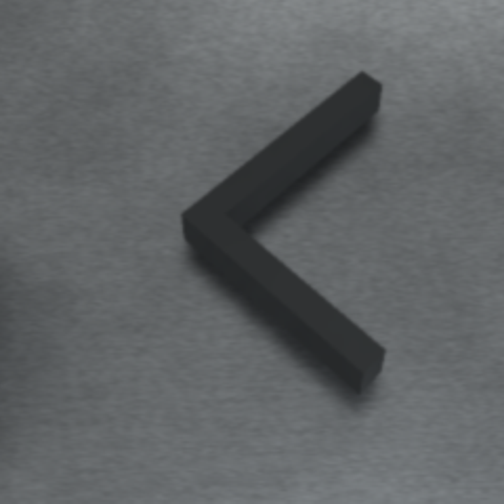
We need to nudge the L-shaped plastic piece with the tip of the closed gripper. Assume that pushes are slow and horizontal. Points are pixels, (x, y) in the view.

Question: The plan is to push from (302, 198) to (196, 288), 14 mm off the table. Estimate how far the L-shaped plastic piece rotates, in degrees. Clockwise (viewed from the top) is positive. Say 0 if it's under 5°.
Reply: 0
